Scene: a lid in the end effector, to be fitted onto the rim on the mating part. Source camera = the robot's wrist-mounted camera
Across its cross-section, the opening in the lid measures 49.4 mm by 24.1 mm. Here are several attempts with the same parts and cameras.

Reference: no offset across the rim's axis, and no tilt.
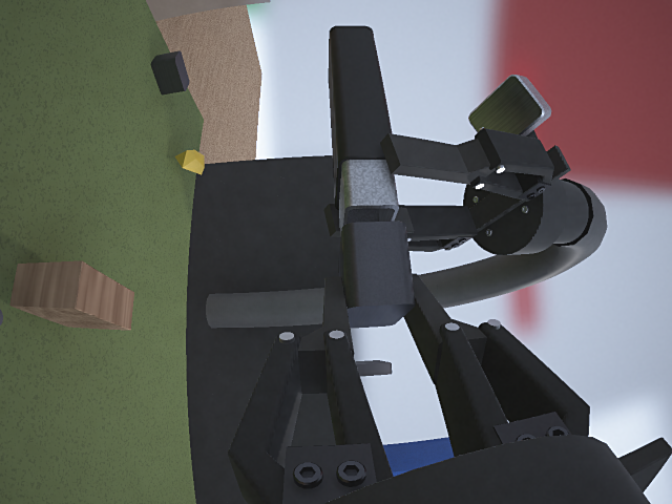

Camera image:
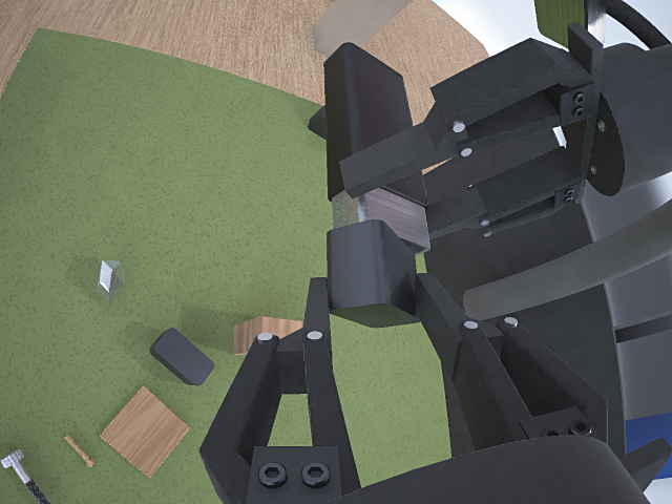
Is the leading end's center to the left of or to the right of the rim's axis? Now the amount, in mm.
Left, 5 mm
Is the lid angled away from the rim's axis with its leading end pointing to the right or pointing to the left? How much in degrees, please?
Right, 1°
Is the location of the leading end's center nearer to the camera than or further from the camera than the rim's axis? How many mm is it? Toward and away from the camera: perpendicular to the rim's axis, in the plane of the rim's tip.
Nearer, 7 mm
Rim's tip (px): [384, 246]
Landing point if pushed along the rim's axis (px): [374, 241]

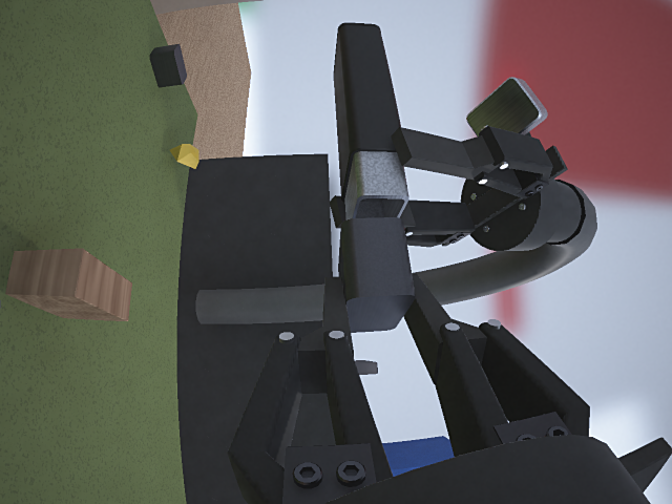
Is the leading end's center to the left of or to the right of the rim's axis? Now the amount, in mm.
Left, 5 mm
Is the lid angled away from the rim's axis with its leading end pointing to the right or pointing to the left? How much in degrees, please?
Left, 1°
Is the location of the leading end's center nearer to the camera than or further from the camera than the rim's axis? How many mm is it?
0 mm
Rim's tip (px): [375, 220]
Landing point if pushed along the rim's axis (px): [365, 221]

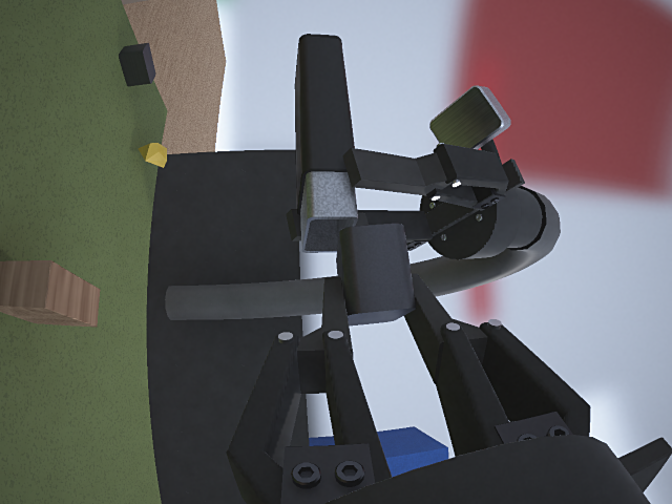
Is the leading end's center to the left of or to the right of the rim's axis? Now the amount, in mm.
Right, 18 mm
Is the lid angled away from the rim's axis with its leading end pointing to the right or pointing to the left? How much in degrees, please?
Left, 1°
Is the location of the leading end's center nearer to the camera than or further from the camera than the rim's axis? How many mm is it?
Nearer, 12 mm
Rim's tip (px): [327, 236]
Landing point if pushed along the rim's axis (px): [364, 224]

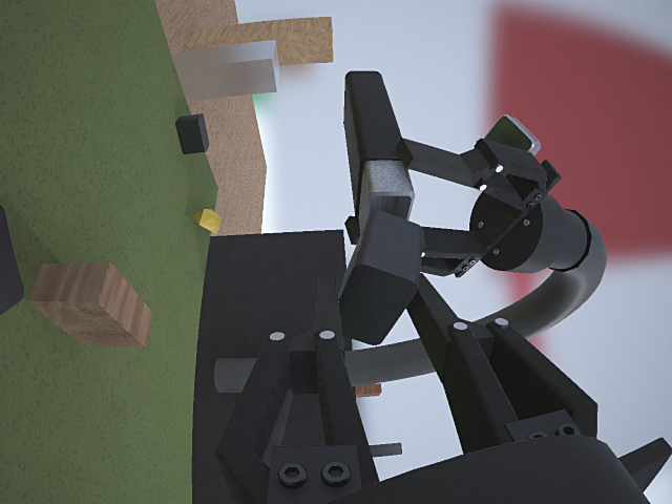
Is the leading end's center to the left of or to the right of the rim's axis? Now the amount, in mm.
Left, 5 mm
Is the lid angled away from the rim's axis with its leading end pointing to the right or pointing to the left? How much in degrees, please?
Right, 15°
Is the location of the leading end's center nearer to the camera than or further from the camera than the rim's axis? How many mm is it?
Nearer, 2 mm
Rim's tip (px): [386, 224]
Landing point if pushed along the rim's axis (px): [376, 224]

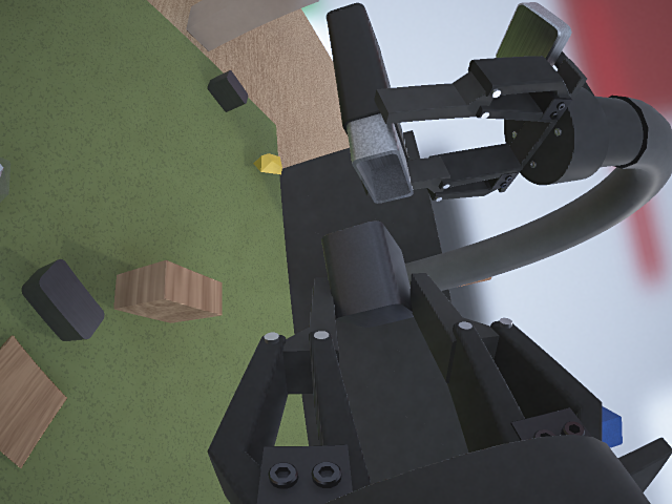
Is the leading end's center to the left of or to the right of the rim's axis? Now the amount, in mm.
Left, 14 mm
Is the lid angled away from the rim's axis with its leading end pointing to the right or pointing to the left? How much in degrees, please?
Left, 4°
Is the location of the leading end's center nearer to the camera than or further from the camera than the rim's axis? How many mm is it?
Nearer, 4 mm
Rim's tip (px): [385, 179]
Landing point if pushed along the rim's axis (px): [356, 180]

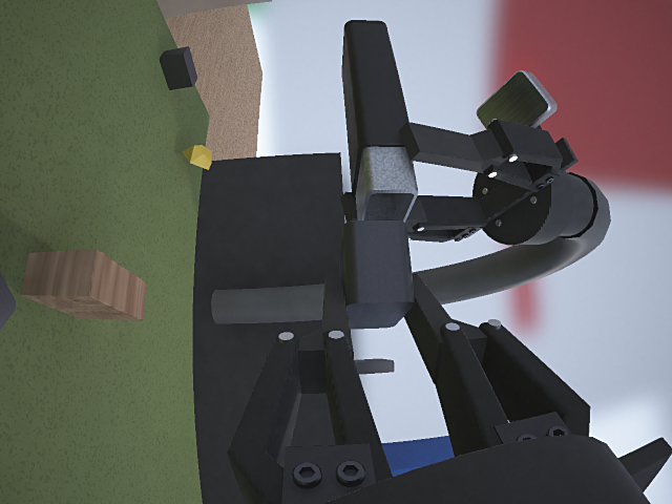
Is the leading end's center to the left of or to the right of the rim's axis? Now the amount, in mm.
Left, 9 mm
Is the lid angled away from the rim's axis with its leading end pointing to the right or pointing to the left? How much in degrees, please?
Right, 1°
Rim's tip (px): [385, 215]
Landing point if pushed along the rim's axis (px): [366, 215]

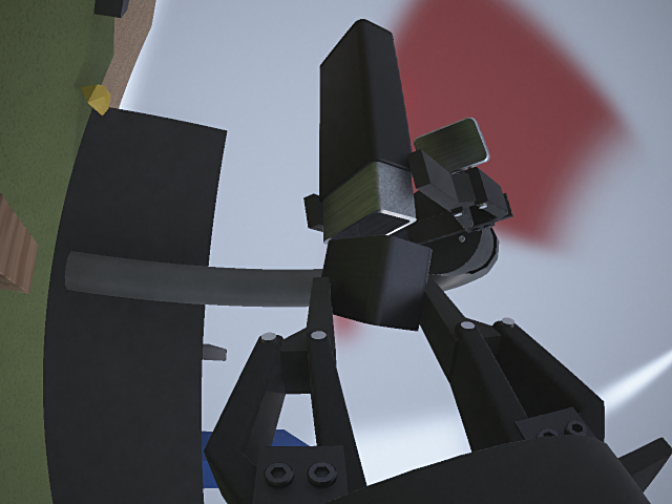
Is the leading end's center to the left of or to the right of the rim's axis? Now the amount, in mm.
Right, 4 mm
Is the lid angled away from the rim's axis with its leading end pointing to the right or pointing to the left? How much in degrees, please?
Right, 13°
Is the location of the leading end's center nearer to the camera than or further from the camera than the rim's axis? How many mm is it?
Nearer, 5 mm
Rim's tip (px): [366, 232]
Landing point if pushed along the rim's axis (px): [375, 227]
